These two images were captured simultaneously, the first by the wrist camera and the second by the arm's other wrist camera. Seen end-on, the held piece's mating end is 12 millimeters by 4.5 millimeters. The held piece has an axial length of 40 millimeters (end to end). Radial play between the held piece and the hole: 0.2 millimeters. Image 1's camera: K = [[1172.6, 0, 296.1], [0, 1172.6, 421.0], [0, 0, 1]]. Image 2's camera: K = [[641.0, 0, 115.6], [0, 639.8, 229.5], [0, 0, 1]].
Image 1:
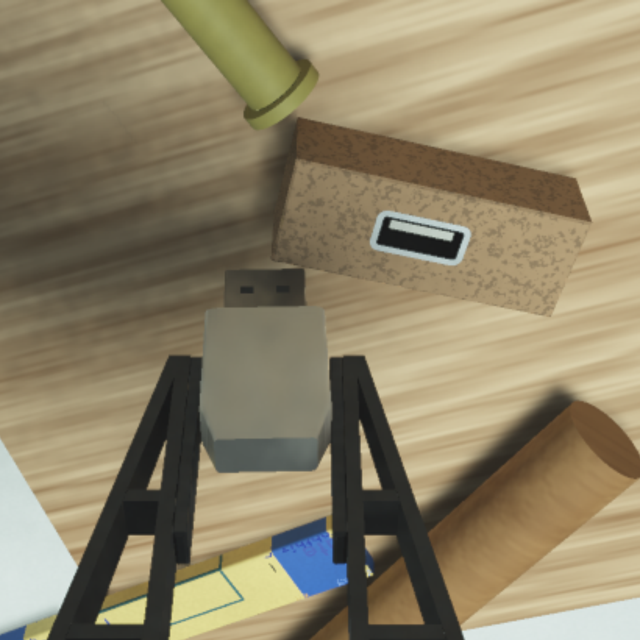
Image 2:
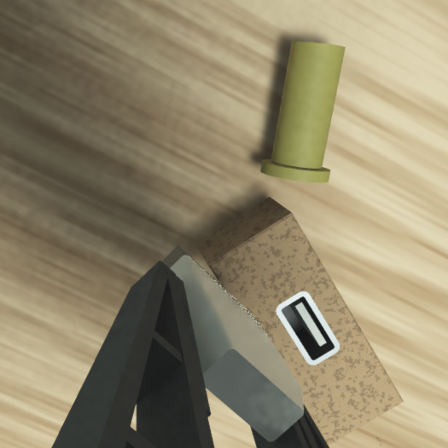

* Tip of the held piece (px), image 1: [265, 280]
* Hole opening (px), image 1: [420, 238]
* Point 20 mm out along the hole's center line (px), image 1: [430, 313]
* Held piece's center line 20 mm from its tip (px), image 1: [265, 360]
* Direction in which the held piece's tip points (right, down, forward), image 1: [-0.02, -0.65, 0.76]
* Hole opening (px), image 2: [308, 328]
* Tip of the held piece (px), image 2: [192, 275]
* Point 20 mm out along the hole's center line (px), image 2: [352, 381]
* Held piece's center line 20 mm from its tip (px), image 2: [216, 324]
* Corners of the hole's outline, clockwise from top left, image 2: [280, 309], [303, 295], [335, 347], [312, 361]
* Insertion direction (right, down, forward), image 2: [-0.05, -0.25, 0.97]
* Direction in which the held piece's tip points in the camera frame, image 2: [-0.06, -0.29, 0.96]
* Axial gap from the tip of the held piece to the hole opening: 0.4 mm
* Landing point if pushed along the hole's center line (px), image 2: [192, 274]
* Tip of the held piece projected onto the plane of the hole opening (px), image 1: [265, 279]
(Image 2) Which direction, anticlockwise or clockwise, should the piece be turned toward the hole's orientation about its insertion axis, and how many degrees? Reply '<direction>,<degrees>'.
clockwise,13
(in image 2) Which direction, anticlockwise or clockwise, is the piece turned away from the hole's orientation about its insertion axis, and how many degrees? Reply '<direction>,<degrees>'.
anticlockwise,13
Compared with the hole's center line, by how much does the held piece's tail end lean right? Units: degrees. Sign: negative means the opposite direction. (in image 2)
1
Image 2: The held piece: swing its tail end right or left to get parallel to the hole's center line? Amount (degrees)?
1 degree left
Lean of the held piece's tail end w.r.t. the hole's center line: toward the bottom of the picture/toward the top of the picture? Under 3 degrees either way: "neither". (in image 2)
neither
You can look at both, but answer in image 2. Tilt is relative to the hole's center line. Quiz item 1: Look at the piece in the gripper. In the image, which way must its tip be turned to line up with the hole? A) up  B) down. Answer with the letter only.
B
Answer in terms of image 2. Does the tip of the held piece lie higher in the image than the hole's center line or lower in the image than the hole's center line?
Higher
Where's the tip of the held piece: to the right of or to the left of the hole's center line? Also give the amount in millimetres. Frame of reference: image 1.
23.4 mm left
